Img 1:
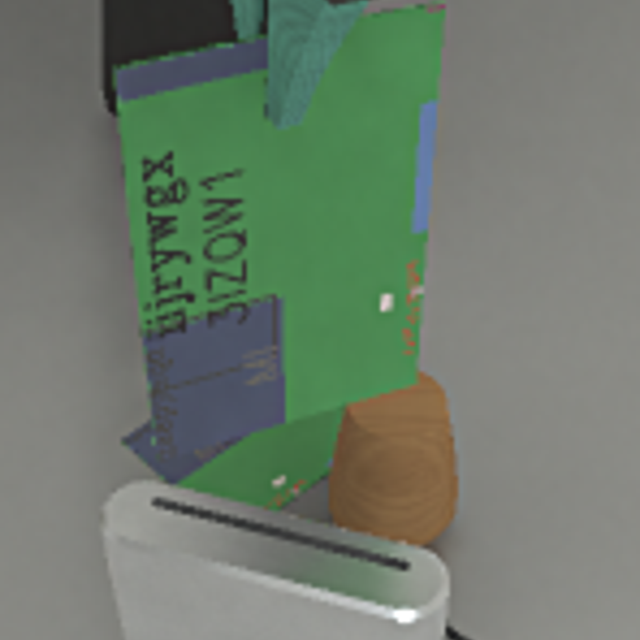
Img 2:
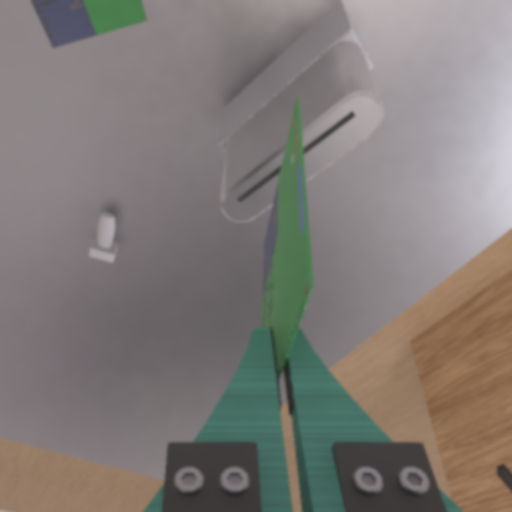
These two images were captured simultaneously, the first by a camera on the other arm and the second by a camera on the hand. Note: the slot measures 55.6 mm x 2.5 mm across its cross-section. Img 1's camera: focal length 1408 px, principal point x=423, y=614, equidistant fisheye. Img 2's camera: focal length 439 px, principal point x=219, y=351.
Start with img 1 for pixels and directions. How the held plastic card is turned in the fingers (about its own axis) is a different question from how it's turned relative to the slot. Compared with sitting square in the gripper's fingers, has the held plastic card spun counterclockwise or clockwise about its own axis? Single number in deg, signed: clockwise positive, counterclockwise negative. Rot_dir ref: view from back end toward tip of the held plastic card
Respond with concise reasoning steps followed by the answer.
Across its tip, its midline runs from x=164, y=459 to x=408, y=385
Square in the fingers, that would run from x=169, y=468 to x=402, y=377
So it's rolled about 6° clockwise
Answer: 6
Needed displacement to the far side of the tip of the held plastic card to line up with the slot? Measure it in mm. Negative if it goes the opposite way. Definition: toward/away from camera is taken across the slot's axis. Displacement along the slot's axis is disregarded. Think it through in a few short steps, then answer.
Img 1: tip at x=289, y=420, slot at x=277, y=533
Img 2: tip at x=279, y=178, slot at x=291, y=160
Let g be the gap along the axis, d the offset away from img 1's camera, and s the offset to the right in img 1
s ≈ 3.2 mm
In img 1 it looks 21.6 mm out along the axis: 0.62 g + 0.78 d - 0.01 s = 21.6
In img 2 it looks 5.3 mm out along the axis: 0.48 g - 0.53 d - 0.7 s = 5.3
Solving: g = 24.7 mm, d = 8.1 mm
Answer: -8.1
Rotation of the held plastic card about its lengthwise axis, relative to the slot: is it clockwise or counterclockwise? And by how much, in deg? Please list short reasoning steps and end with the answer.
Across its tip, its midline runs from x=164, y=459 to x=408, y=385
Matched to the slot, that would run from x=167, y=392 to x=416, y=451
So it's rolled about 41° counterclockwise
Answer: counterclockwise, 41°
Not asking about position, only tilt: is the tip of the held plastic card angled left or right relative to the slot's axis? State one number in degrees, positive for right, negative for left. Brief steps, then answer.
Tip at x=289, y=420
50 mm back along its center line: x=286, y=215
If it were straight, that would be at x=283, y=219
The difference has a component of 3.2 px right
At about 5.95 px/mm, that's 3.2 / 5.95 = 0.5 mm
Its back end leans asin(0.5 / 50) = 1° that way, so its tip points left
Answer: -1
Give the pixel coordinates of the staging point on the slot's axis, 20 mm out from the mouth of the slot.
x=274, y=468
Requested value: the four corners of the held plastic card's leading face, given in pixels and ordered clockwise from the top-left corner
x=163, y=457, x=407, y=384, x=409, y=386, x=164, y=460
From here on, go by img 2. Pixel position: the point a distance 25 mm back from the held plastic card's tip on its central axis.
x=279, y=219
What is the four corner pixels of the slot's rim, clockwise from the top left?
x=236, y=198, x=352, y=110, x=355, y=115, x=240, y=202
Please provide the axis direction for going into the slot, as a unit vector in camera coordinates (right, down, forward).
[0.07, -0.78, 0.62]
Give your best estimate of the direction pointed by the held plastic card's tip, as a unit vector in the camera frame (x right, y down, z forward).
[0.09, -0.77, 0.63]
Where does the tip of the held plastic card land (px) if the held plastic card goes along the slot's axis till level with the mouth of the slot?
x=278, y=144
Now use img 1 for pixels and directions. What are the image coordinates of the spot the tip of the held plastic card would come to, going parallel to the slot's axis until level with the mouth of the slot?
x=292, y=502
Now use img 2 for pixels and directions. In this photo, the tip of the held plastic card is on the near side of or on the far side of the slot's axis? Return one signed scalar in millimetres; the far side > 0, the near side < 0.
-7.2
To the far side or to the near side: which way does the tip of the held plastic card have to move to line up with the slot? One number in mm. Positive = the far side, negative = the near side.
7.2
